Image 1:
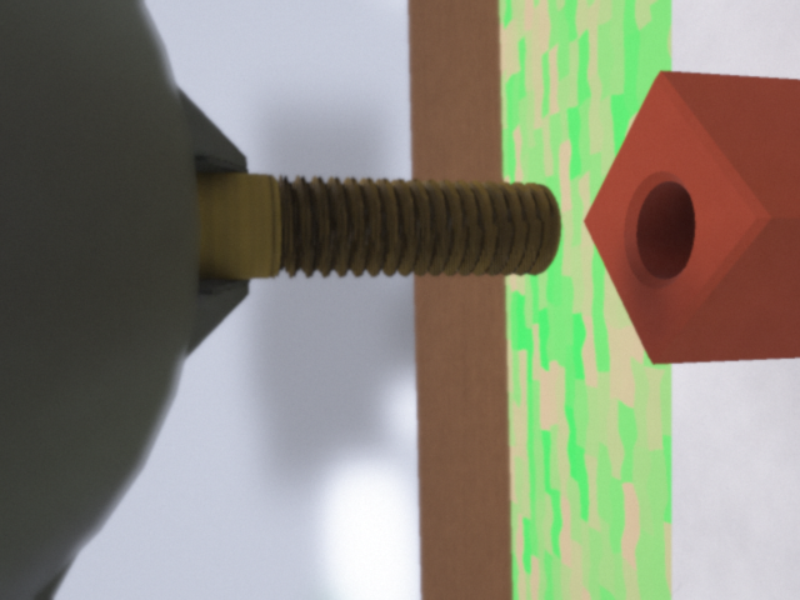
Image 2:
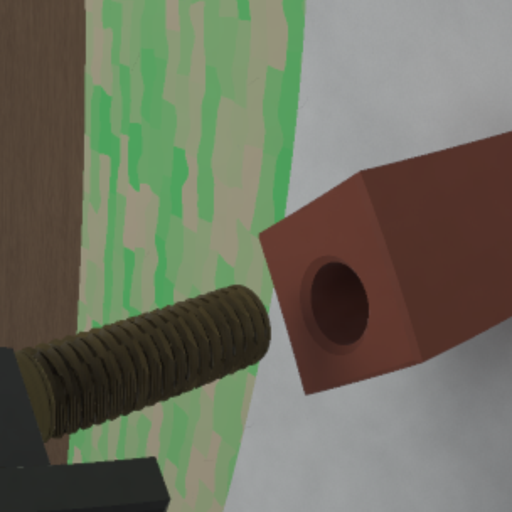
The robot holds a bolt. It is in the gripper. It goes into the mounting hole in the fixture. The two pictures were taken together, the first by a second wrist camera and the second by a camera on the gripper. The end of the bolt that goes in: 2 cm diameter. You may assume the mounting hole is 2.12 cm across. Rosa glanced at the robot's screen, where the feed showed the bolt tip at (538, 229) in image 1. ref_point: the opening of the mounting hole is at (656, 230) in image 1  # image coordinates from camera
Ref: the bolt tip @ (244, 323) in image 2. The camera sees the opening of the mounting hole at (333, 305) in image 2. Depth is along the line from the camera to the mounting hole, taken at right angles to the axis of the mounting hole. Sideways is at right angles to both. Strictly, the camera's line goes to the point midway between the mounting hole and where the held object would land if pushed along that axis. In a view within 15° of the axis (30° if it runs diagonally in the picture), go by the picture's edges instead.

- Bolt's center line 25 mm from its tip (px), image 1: (428, 228)
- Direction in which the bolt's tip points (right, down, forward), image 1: [0.96, -0.02, 0.29]
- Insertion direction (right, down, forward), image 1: [0.98, -0.02, 0.21]
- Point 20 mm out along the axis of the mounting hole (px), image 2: (271, 326)
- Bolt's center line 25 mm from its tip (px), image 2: (158, 355)
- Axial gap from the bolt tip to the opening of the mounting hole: 25.7 mm
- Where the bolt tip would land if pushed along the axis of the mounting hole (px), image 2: (324, 298)
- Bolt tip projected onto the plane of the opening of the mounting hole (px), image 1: (646, 230)
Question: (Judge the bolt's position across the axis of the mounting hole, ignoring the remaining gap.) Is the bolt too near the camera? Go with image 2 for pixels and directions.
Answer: No
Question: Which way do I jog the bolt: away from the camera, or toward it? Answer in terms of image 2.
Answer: toward
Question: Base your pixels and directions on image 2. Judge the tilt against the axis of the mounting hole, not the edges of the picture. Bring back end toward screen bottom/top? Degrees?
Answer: Toward screen top, 3°
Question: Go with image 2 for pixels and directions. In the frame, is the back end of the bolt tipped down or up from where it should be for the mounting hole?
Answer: down
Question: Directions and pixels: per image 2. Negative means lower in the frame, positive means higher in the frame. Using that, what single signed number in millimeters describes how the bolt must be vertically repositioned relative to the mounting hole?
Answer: -2.6 mm
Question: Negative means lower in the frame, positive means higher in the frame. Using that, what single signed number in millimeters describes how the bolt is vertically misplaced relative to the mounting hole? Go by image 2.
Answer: +2.6 mm
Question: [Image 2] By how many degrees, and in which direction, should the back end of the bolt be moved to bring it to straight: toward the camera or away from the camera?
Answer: 4°, away from the camera
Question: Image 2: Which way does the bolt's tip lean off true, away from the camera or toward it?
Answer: Away
